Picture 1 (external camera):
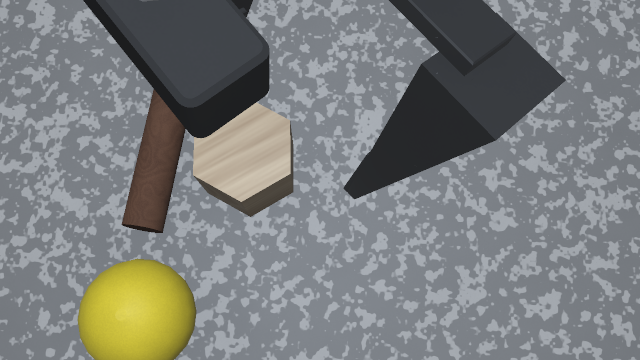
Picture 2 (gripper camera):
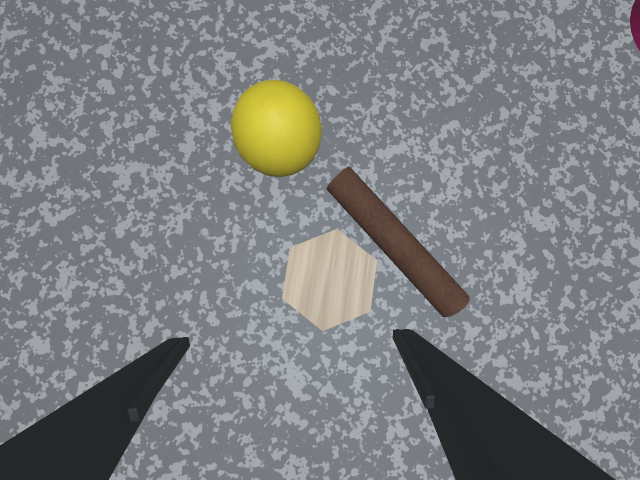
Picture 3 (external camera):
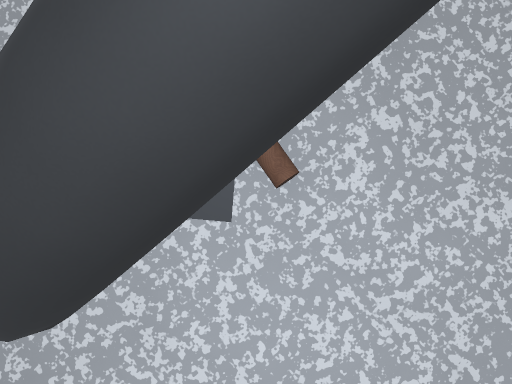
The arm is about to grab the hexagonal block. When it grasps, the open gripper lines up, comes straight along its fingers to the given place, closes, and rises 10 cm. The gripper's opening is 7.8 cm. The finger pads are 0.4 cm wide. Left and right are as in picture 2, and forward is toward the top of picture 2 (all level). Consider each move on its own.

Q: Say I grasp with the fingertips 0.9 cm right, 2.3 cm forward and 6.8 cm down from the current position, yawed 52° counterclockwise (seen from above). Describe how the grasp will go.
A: It's held firmly, and lifts cleanly.

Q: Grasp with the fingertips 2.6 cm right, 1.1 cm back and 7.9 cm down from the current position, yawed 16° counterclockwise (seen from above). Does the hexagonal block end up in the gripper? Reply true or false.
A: false

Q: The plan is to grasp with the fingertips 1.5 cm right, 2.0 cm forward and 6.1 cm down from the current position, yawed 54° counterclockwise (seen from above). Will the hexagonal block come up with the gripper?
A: Yes.

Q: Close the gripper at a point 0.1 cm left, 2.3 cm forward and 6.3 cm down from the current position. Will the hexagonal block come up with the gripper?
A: No

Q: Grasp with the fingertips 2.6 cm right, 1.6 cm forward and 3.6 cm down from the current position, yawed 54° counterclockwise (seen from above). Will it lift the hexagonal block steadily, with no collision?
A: No

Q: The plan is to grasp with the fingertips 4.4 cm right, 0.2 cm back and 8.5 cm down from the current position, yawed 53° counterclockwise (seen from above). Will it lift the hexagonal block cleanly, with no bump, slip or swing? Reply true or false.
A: false
